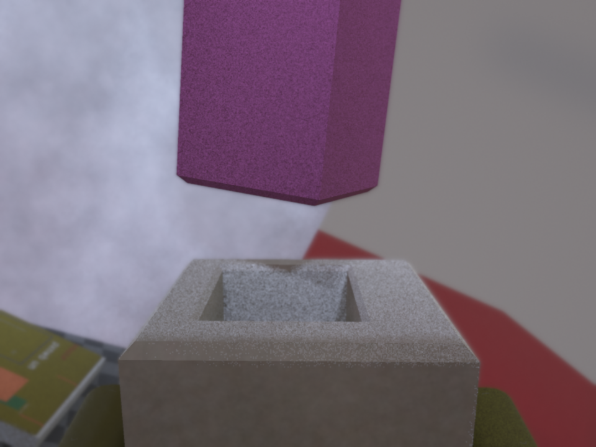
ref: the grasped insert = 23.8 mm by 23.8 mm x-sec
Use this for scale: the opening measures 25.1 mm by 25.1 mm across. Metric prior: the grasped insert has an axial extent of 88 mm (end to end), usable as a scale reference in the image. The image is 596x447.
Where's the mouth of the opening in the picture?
(282,288)

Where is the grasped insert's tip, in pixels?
(283,188)

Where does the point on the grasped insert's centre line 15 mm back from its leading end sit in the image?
(291,92)

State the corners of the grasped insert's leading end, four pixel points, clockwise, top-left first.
(187,183), (261,175), (368,192), (314,206)

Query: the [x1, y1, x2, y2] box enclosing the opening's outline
[196, 265, 363, 319]

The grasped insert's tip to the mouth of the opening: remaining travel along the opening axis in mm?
18 mm

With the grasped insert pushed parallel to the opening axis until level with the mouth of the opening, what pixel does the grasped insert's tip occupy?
(283,295)

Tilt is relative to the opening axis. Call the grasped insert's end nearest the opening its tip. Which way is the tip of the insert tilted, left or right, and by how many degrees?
Left, 5.1 degrees

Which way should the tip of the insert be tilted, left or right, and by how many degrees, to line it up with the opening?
Right, 5.1 degrees

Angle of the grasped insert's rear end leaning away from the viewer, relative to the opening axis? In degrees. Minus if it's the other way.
0.9

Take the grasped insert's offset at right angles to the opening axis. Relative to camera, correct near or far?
Far

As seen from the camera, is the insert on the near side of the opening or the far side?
near

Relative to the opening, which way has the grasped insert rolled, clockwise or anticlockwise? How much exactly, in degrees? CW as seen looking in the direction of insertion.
27.3 degrees clockwise

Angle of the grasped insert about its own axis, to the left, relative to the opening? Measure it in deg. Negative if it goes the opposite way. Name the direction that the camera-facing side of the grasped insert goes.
27.3

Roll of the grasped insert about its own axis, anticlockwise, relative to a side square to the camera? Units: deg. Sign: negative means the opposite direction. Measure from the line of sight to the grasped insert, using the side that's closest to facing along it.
-28.5
